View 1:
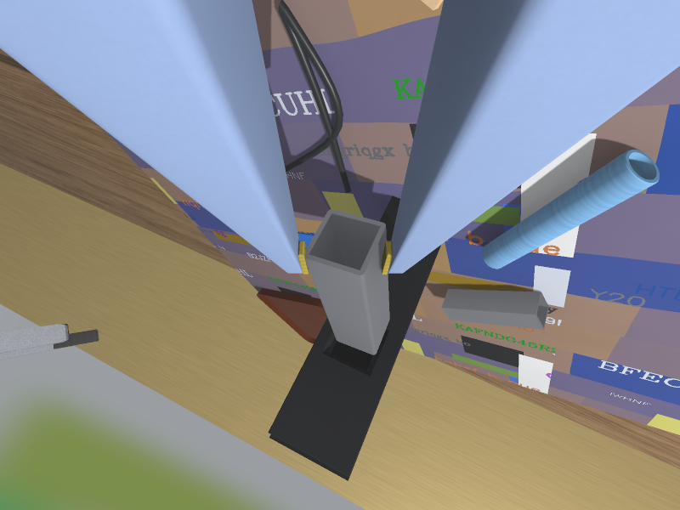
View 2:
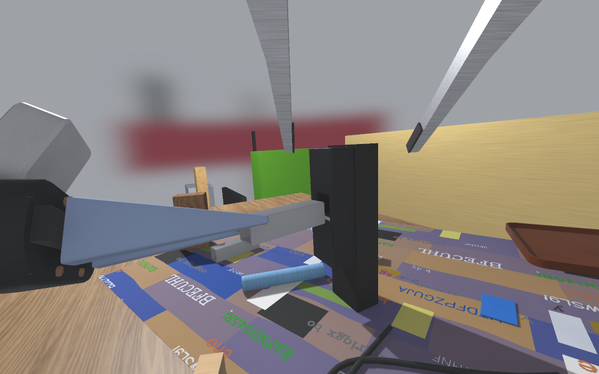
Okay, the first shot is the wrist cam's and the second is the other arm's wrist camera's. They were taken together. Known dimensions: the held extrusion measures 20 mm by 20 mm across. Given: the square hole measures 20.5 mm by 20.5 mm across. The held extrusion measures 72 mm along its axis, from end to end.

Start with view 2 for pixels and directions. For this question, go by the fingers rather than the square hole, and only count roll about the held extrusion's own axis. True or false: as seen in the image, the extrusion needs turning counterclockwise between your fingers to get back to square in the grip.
True
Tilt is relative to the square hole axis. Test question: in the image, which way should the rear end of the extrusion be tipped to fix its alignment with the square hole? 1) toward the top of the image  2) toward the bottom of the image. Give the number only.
1
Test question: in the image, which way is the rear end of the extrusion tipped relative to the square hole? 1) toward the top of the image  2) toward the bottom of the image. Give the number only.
2
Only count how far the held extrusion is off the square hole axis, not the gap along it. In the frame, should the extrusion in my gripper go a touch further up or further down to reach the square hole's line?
up
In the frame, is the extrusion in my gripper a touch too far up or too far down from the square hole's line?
down
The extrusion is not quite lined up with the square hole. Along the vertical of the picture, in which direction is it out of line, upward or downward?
Downward
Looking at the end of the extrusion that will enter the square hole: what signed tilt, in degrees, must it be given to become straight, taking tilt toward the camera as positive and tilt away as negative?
10°
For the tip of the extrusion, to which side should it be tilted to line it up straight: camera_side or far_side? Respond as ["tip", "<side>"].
["tip", "camera_side"]
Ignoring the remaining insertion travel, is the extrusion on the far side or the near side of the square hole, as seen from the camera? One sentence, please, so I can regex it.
It is on the far side.
